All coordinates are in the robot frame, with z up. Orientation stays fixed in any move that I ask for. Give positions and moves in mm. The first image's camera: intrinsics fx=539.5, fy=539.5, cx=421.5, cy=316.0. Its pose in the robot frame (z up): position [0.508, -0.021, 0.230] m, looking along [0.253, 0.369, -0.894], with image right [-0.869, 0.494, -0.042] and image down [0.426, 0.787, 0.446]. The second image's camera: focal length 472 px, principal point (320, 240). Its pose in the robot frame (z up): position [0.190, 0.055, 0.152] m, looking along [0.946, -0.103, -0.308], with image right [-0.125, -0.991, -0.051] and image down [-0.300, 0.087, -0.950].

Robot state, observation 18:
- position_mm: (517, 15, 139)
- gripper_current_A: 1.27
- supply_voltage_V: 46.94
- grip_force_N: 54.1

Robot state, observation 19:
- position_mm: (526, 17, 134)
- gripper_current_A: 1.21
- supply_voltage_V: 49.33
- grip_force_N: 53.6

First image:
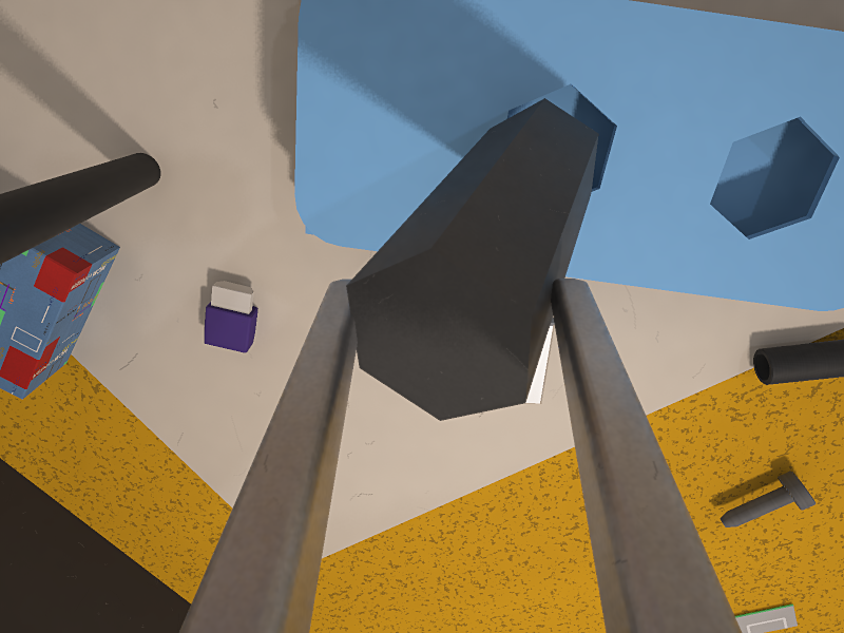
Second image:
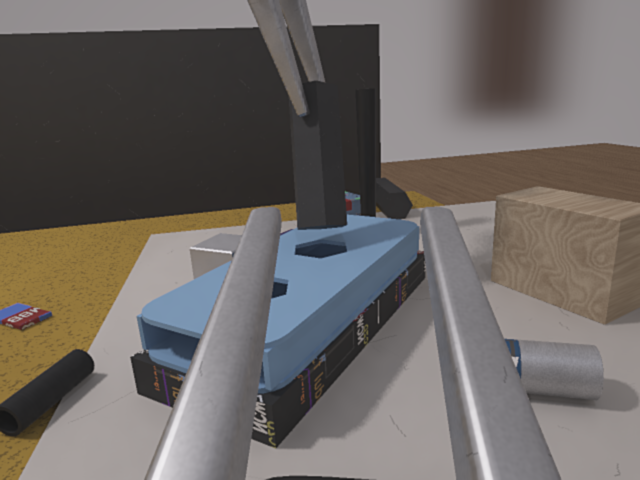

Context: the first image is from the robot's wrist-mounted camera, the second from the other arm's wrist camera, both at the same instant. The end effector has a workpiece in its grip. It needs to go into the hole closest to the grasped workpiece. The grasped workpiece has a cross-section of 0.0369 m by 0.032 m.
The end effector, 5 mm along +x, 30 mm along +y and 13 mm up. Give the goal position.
(531, 47, 147)

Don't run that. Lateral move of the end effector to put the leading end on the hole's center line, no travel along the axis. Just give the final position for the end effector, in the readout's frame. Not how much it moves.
(520, 19, 134)

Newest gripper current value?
1.21 A
